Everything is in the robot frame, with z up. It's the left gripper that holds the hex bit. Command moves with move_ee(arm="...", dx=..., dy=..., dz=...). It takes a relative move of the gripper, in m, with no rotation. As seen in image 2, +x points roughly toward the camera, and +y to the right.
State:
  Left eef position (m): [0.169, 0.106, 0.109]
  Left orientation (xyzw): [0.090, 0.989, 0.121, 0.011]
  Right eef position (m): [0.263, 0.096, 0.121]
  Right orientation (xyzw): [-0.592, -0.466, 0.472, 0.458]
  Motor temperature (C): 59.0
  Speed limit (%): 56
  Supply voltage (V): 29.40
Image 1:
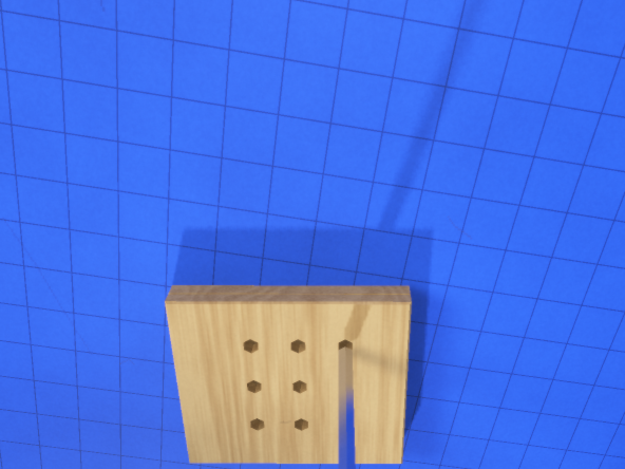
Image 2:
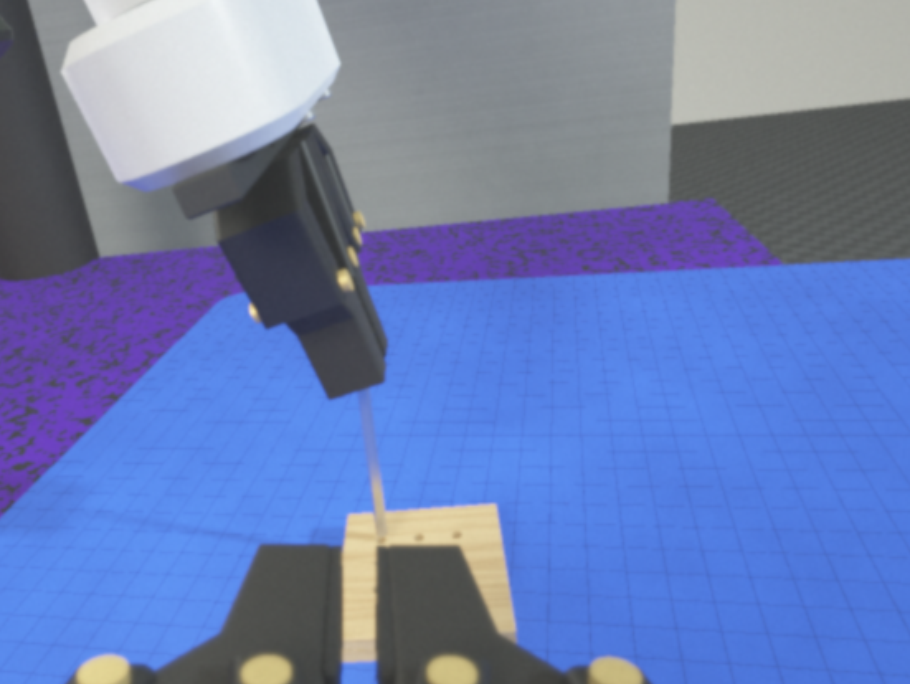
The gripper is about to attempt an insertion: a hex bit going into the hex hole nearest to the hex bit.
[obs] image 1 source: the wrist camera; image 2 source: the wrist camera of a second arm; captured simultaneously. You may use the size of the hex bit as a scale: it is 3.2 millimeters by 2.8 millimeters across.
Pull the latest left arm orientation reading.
[0.090, 0.989, 0.121, 0.011]
